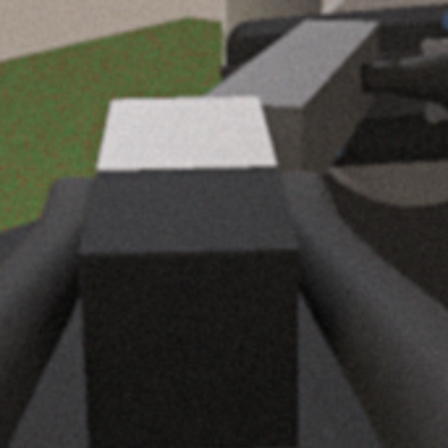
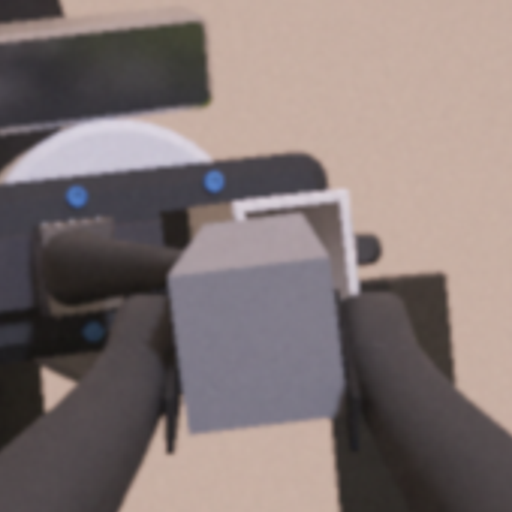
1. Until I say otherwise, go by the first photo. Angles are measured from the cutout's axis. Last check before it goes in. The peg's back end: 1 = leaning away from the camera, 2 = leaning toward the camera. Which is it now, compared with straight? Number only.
1
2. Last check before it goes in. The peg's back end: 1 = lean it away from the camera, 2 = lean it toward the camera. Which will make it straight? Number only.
2
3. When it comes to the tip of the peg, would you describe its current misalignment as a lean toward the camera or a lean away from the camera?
Toward
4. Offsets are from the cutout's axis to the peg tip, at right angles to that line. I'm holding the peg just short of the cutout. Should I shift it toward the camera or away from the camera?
I should shift it toward the camera.
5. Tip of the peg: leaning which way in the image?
Left
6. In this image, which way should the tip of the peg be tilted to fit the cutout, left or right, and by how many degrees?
Right, 14 degrees
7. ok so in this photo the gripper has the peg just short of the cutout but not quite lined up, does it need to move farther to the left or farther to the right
farther to the left
